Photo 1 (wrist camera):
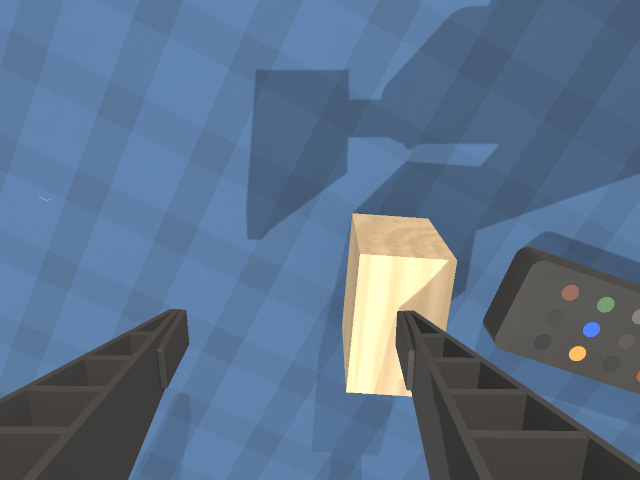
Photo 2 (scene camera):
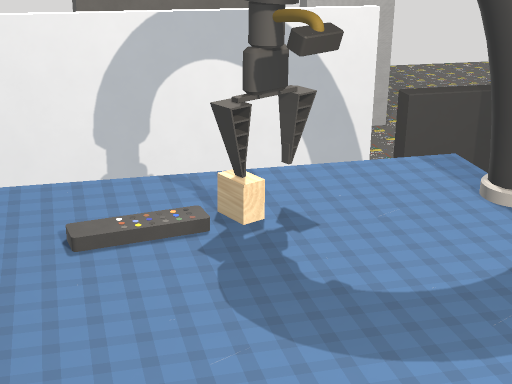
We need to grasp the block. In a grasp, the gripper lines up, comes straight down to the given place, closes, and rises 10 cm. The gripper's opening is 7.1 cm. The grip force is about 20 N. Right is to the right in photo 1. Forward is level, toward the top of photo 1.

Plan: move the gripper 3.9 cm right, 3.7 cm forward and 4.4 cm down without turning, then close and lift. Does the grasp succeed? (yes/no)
no

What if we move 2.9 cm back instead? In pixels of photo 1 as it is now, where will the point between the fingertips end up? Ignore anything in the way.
[293, 399]
